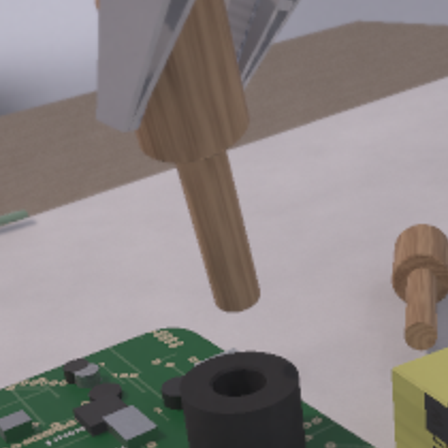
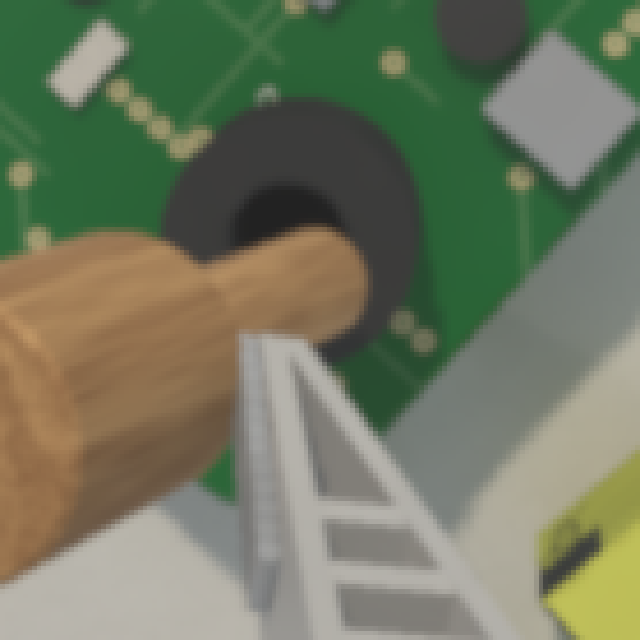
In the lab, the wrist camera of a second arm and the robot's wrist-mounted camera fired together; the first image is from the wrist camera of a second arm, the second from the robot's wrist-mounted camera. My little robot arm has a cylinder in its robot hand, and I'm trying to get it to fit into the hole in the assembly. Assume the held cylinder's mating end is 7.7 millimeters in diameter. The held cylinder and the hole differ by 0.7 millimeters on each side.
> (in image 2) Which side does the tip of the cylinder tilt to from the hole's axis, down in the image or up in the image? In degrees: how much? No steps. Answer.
0.3° down
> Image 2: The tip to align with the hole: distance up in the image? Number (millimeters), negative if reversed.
0.5
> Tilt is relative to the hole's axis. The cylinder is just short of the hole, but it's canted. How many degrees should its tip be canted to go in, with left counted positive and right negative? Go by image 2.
+17.2°
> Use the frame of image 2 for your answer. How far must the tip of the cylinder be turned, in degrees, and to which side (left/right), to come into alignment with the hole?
17.2 degrees, left
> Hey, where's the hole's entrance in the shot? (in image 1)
(239, 380)
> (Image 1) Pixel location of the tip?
(237, 296)
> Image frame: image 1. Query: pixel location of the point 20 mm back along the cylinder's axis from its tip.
(211, 198)
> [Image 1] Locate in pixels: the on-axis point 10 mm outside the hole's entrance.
(232, 327)
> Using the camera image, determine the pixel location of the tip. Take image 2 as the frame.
(317, 282)
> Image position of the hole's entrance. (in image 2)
(287, 243)
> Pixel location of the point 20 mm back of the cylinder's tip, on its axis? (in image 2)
(205, 330)
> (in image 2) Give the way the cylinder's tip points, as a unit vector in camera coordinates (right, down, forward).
[0.42, -0.04, 0.91]
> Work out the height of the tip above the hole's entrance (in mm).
14.1
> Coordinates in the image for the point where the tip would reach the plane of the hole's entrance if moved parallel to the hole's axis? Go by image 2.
(330, 250)
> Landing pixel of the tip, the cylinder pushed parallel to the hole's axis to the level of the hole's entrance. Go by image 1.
(247, 370)
